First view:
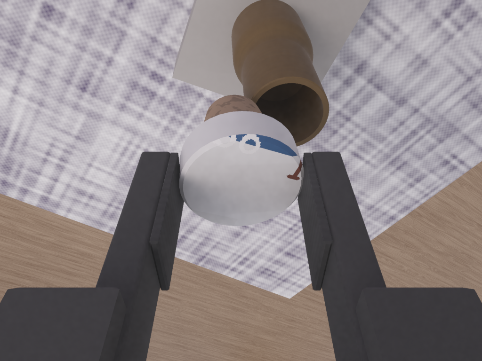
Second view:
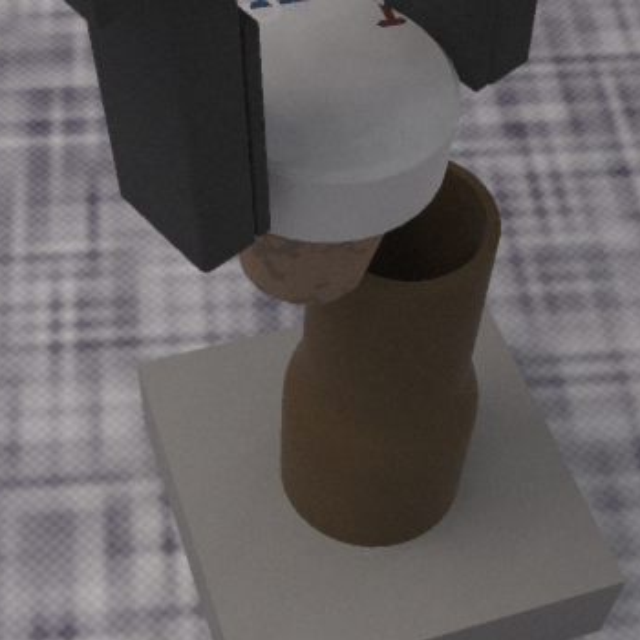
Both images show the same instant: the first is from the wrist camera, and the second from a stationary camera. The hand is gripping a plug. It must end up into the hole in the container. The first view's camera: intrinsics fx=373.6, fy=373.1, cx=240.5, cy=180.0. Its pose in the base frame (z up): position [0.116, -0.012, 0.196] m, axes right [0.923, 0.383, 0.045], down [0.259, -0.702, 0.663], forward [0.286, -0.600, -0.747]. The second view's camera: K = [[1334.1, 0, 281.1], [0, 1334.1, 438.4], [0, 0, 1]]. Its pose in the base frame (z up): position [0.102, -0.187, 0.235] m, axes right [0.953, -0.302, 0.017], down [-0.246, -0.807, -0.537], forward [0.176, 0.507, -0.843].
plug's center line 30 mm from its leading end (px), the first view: [241, 181]
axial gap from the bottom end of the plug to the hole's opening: 4 mm
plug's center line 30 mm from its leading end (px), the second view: [323, 91]
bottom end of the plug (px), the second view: [302, 254]
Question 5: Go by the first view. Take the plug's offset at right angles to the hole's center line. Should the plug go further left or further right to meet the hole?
right
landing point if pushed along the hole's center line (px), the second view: [302, 272]
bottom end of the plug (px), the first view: [233, 119]
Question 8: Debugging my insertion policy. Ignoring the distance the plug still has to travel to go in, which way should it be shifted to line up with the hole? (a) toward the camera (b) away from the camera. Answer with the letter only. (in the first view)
b
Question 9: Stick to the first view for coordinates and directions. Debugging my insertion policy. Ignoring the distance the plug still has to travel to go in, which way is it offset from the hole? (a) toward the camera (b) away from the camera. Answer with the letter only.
a
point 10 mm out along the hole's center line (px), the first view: [292, 132]
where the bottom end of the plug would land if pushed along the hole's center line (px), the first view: [232, 112]
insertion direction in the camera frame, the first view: [-0.05, -0.66, 0.75]
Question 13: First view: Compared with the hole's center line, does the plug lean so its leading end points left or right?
left
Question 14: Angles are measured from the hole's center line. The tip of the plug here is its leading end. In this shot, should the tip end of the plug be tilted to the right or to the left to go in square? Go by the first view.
It should be tilted to the right.
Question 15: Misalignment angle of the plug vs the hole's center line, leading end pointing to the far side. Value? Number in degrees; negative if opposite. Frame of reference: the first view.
-2
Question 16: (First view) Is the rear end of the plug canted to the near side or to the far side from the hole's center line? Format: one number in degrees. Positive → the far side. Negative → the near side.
2
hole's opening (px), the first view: [287, 115]
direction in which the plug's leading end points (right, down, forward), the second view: [-0.07, 0.55, 0.83]
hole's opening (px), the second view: [405, 217]
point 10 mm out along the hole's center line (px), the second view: [412, 169]
